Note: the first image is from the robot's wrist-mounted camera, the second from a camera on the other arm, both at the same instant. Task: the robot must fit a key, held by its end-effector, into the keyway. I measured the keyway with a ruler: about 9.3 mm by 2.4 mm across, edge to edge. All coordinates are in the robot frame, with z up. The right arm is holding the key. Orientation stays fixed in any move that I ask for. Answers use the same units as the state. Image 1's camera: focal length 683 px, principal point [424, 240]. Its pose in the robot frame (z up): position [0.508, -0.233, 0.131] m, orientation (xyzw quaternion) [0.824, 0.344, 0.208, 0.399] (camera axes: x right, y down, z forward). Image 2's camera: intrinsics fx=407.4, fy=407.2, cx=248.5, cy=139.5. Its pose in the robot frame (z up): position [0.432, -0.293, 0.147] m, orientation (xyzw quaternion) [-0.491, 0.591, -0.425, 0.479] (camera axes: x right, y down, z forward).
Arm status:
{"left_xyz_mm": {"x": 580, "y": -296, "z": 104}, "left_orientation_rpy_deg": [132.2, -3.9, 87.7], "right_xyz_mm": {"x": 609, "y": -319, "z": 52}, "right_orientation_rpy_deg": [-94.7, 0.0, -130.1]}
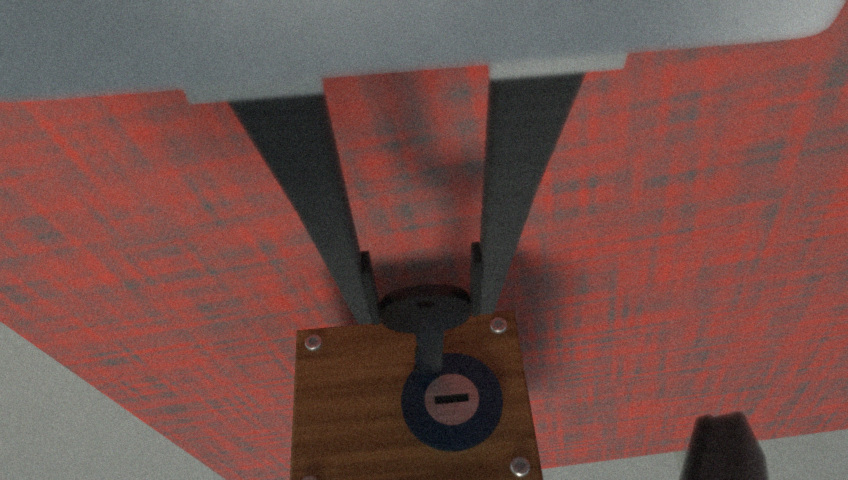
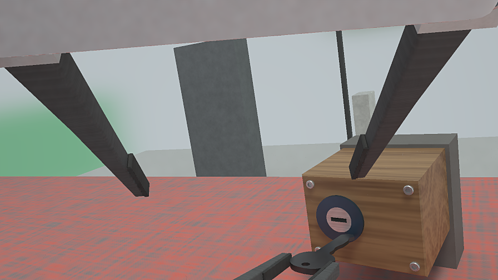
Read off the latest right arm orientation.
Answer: [-94.7, 0.0, -130.1]
